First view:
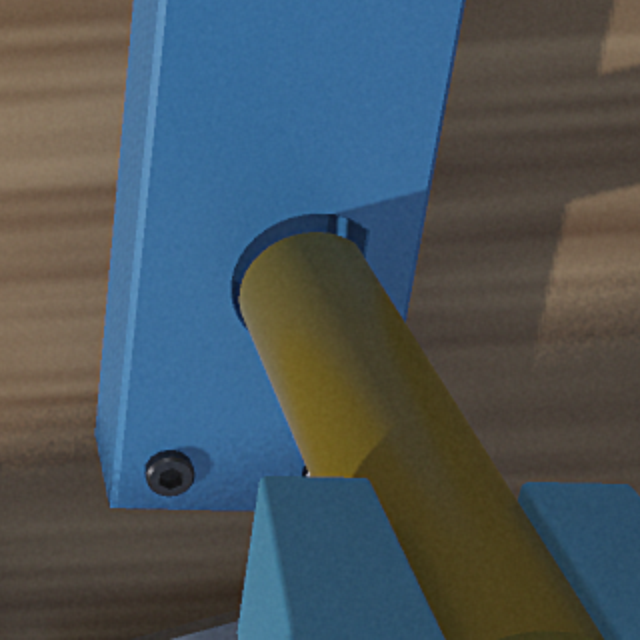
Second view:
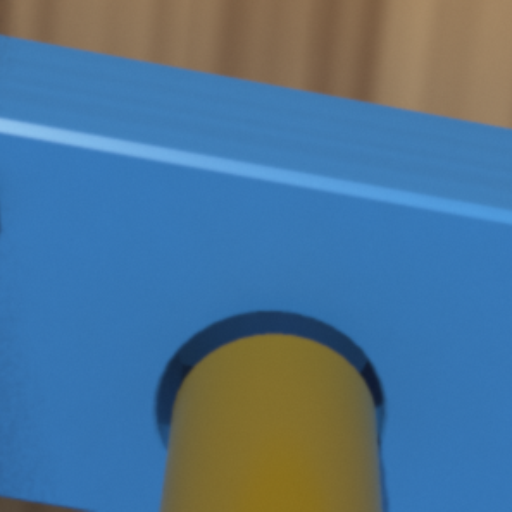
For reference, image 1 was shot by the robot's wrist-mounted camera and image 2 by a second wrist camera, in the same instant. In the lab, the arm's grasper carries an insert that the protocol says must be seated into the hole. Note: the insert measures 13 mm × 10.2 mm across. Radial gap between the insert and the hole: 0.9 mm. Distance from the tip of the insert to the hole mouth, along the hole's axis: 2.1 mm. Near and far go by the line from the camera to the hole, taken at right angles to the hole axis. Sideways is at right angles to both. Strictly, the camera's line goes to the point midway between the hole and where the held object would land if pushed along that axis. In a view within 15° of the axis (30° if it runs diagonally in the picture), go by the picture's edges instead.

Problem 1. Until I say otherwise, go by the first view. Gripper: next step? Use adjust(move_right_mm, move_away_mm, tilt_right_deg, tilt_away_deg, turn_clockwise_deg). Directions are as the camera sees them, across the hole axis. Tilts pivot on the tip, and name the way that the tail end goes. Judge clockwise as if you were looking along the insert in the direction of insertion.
adjust(0.6, 0.5, 0, 0, 0)

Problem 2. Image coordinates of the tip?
(308, 293)

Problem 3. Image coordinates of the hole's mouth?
(310, 283)

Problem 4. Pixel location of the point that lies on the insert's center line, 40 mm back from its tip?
(467, 596)

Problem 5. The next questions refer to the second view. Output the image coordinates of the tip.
(274, 424)

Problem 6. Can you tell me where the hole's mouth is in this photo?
(270, 414)

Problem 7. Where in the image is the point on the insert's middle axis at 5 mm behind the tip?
(272, 473)

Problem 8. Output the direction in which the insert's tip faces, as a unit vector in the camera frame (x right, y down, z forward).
[-0.01, -0.27, 0.96]

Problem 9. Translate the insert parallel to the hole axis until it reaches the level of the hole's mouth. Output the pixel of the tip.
(274, 405)

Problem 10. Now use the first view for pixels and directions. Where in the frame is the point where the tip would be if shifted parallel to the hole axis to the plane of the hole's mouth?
(302, 282)
